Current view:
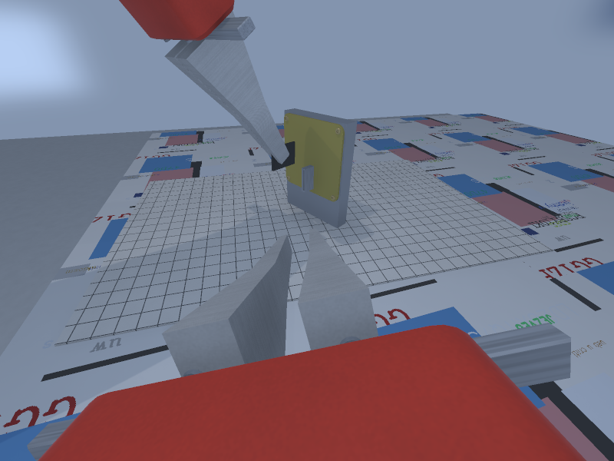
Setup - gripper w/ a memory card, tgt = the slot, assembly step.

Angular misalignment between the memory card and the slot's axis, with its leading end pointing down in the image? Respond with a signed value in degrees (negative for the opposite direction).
-0.5
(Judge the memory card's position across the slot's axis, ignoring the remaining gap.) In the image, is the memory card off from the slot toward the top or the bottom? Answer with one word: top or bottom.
top
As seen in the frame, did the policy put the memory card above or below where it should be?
Above
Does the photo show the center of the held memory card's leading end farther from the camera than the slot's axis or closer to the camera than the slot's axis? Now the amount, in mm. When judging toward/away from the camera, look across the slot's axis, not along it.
closer, 4.0 mm
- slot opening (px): (303, 180)
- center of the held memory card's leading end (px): (294, 152)
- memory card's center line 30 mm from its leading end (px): (273, 159)
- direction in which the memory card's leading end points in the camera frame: [0.68, -0.41, 0.61]
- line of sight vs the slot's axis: 50.5°
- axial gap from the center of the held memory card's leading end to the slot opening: 2.6 mm
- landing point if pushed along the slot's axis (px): (296, 152)
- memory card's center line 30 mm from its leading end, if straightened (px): (272, 159)
